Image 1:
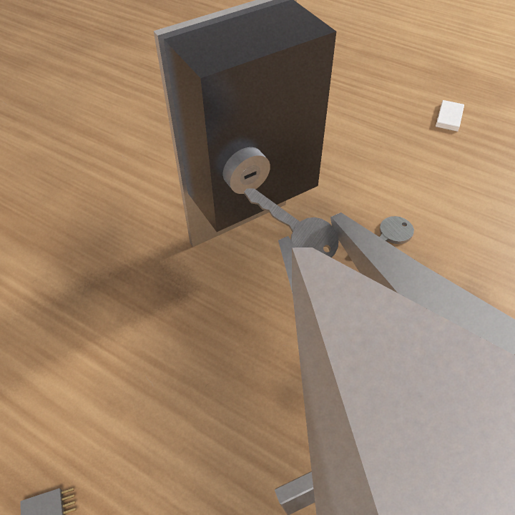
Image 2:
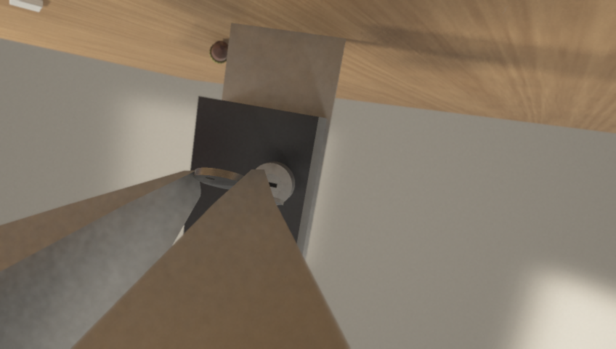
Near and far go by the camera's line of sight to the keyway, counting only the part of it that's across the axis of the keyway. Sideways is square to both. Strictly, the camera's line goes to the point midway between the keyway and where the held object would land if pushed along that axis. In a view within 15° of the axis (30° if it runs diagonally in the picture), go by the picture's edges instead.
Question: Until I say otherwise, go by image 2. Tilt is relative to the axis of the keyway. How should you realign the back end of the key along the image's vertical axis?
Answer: Tilt it down
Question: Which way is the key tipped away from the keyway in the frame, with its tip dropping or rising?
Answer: dropping
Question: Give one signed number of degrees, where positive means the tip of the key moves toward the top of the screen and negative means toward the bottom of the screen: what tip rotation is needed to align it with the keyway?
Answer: 24.3
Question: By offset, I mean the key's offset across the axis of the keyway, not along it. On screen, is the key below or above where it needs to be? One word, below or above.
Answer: below
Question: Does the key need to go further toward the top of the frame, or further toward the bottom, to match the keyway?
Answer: Further toward the top
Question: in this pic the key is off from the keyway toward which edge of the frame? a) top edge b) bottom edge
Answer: b
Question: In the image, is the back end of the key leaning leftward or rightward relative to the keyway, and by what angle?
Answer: Leftward, 21.8°
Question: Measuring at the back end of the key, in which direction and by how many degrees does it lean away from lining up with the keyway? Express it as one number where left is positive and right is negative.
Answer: +21.8°
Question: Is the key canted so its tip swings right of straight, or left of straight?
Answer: Right
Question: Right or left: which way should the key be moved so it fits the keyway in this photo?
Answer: left
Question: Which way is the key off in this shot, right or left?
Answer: It's off to the right.
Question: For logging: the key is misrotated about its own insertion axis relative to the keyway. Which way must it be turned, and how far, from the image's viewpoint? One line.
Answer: clockwise 10.0 degrees
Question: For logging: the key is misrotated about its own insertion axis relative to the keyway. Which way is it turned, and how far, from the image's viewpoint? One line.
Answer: counterclockwise 10.0 degrees
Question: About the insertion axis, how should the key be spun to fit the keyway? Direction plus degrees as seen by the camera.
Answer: CW 10.0°
